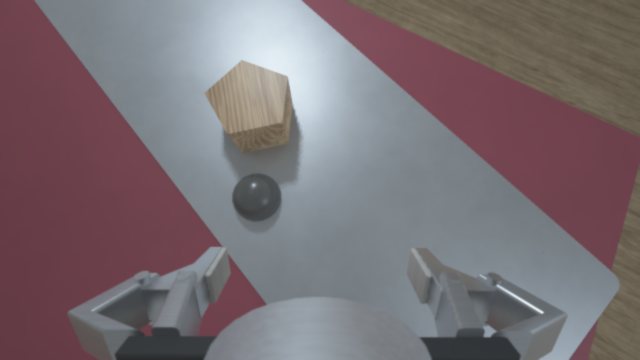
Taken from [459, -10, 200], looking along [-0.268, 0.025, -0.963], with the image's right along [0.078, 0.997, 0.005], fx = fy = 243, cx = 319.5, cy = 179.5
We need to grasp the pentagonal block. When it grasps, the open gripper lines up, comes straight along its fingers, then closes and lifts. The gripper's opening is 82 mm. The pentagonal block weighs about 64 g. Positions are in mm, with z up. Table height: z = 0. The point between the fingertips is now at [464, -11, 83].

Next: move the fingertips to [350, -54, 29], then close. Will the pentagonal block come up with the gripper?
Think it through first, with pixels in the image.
Open fingertips: [201, 111] and [304, 111]
Their height above the table: 29 mm
Way in: clear.
The fingers overlap it by 15 mm from their tips.
Width at the pads: 58 mm
Once gripped, the pads press on it about 20° from head-on.
Weight: about 64 g
Center of mass: [254, 109]
The pads can hold that.
Answer: Yes
